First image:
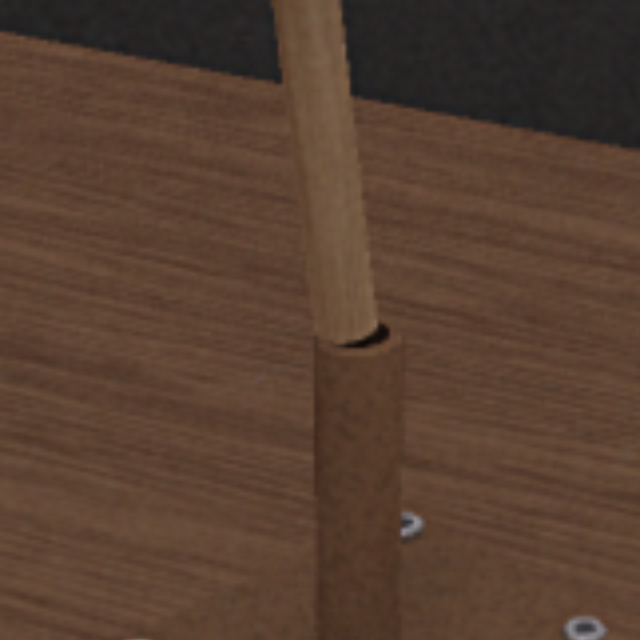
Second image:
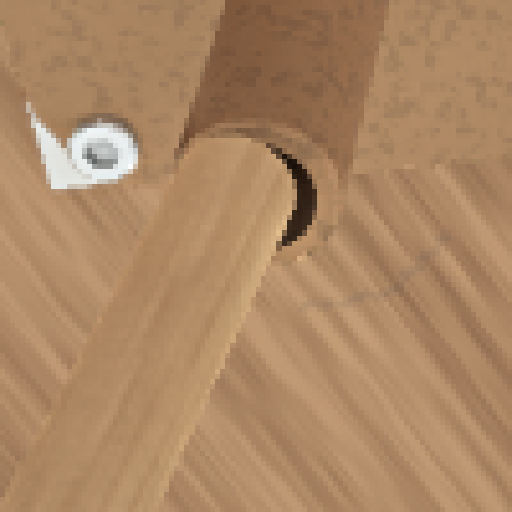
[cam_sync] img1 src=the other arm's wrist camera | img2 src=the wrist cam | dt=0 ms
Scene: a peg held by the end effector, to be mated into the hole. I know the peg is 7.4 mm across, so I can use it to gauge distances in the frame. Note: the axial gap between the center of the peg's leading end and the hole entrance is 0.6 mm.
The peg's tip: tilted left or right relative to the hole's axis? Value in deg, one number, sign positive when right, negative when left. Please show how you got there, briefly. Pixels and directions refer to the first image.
Tip at (346, 327)
30 mm back along its center line: (318, 100)
If it were straight, that would be at (344, 93)
The difference has a component of 25.8 px left
At about 8.87 px/mm, that's 25.8 / 8.87 = 2.9 mm
Its tail end leans asin(2.9 / 30) = 6° that way, so its tip points right
So: 6
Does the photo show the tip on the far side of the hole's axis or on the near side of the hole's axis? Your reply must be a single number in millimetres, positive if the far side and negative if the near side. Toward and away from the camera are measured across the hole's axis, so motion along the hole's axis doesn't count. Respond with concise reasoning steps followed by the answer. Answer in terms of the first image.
The first image: tip at (346, 327), hole at (357, 333)
The second image: tip at (236, 186), hole at (254, 197)
Let g be the gap along the axis, d the offset away from the first image's camera, and s the offset to the right in the first image
s ≈ -1.4 mm
In the first image it looks 0.7 mm out along the axis: 0.89 g + 0.45 d = 0.7
In the second image it looks -0.3 mm out along the axis: 0.57 g - 0.79 d + 0.2 s = -0.3
Solving: g = 0.6 mm, d = 0.4 mm
So: 0.4
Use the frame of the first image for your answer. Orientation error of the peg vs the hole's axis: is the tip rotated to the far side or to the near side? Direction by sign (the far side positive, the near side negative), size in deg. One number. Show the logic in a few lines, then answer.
If it were straight, the peg would be seen about 63° from end-on
It's seen about 60° from end-on
Its tail end leans 63 - 60 = 3° to the near side, so its tip points to the far side
So: 3
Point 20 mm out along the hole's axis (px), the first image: (356, 179)
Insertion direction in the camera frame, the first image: [-0.07, 0.93, 0.36]
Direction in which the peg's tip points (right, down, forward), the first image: [0.02, 0.90, 0.43]
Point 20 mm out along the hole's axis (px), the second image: (197, 403)
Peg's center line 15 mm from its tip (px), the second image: (163, 336)
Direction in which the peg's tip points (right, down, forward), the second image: [0.16, -0.41, 0.90]
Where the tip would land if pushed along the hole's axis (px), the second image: (238, 181)
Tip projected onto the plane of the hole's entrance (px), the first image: (346, 331)
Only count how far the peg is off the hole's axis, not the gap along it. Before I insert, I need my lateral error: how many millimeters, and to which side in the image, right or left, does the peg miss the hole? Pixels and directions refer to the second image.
1.2 mm, left
